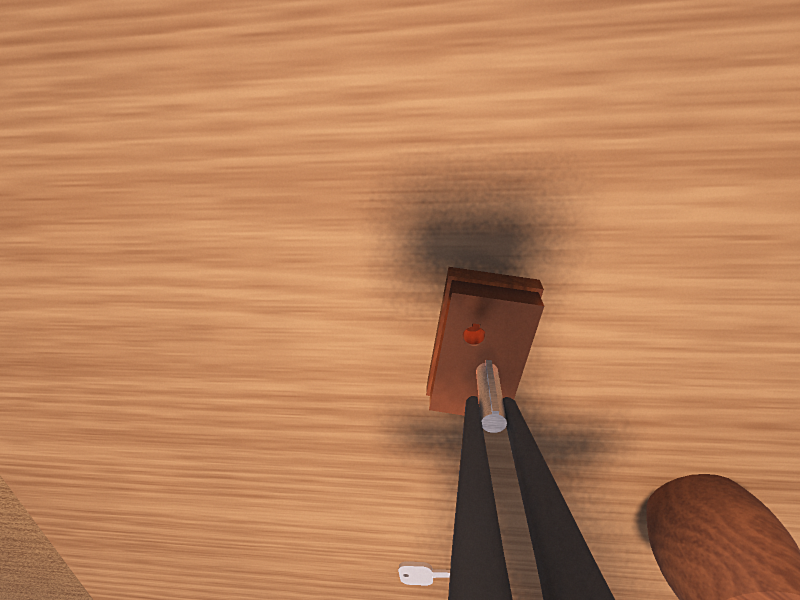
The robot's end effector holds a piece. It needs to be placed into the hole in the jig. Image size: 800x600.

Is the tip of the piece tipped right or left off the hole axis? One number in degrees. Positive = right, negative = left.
0

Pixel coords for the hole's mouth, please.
(474, 336)

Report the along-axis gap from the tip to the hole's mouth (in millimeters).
19.7

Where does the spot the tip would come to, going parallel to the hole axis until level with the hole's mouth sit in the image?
(482, 338)

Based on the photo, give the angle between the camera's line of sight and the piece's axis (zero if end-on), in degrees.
39

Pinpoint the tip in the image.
(487, 371)

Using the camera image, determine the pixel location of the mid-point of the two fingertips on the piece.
(489, 401)

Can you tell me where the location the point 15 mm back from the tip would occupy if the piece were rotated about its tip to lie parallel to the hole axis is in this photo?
(491, 401)

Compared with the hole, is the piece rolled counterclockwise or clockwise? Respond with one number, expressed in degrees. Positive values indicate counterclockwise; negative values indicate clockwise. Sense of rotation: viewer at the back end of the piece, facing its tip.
6

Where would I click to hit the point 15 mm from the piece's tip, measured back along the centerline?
(491, 401)
